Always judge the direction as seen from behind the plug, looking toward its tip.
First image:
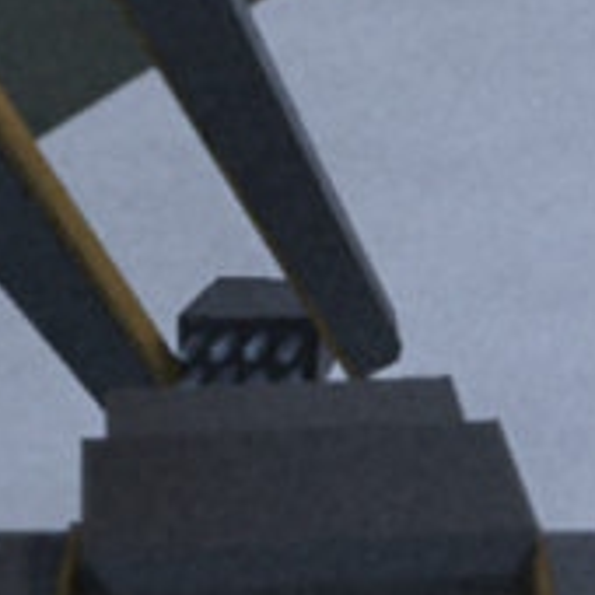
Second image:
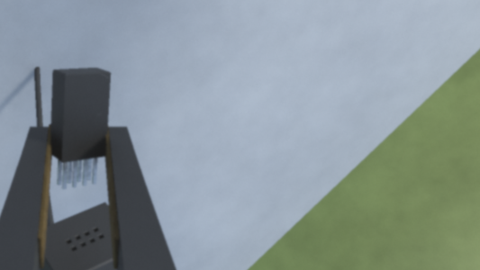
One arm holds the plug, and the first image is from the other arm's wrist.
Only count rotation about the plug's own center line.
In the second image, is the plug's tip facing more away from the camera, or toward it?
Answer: away

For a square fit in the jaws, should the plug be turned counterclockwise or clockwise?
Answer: clockwise
